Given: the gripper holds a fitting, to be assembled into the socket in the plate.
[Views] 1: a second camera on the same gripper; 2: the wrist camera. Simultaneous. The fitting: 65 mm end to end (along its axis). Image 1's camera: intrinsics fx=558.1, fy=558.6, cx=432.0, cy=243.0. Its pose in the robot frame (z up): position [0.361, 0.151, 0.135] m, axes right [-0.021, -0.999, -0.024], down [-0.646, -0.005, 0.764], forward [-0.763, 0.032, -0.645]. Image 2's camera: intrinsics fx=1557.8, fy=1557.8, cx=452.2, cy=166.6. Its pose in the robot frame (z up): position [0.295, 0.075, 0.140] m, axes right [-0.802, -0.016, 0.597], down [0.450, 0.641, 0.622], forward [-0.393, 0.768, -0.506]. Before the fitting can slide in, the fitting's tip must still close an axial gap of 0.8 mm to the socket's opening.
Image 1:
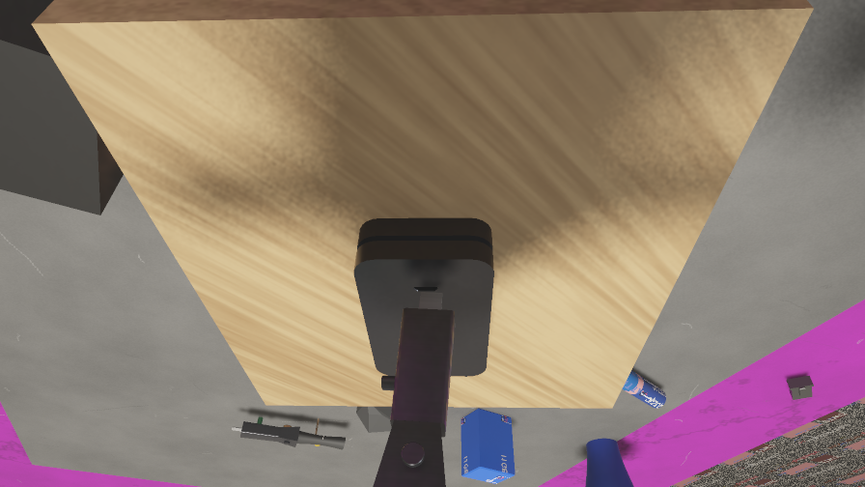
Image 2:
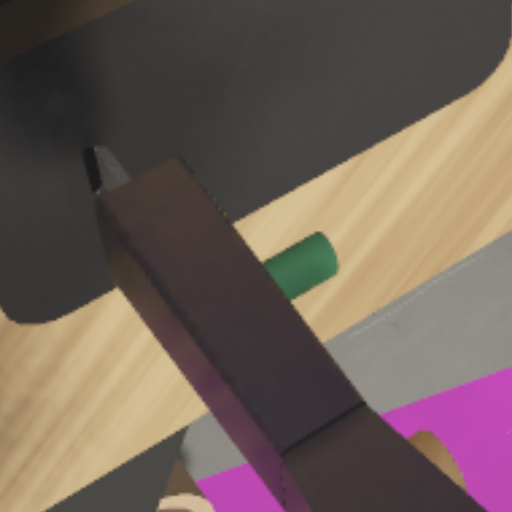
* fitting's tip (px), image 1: x=431, y=293
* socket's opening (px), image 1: x=425, y=289
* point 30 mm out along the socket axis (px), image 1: x=419, y=445
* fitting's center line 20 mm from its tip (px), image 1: x=421, y=391
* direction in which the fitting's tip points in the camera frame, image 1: [0.08, -0.76, 0.64]
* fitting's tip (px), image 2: x=103, y=162
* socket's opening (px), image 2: x=96, y=168
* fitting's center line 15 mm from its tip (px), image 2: x=222, y=321
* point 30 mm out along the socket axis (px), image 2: x=348, y=494
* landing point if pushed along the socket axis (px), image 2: x=98, y=155
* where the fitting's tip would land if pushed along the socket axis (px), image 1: x=431, y=290
